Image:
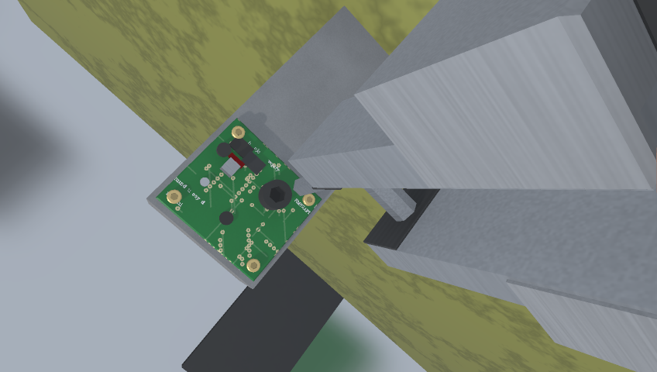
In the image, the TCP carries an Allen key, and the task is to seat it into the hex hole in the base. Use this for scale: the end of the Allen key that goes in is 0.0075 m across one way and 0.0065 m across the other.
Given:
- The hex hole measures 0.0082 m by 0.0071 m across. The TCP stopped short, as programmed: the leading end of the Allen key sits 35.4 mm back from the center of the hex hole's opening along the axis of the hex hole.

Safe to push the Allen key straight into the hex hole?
Yes. It's lined up and straight, so push it straight in.
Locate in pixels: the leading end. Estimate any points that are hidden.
(301, 186)
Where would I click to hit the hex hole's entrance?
(277, 194)
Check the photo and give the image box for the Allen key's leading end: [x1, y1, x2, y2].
[294, 179, 308, 194]
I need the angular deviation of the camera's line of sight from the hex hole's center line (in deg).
16 degrees
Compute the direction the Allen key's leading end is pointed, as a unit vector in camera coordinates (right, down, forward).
[-0.38, 0.10, 0.92]
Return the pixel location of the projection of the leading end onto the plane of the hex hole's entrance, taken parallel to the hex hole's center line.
(277, 194)
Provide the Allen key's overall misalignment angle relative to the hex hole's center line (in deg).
0 degrees
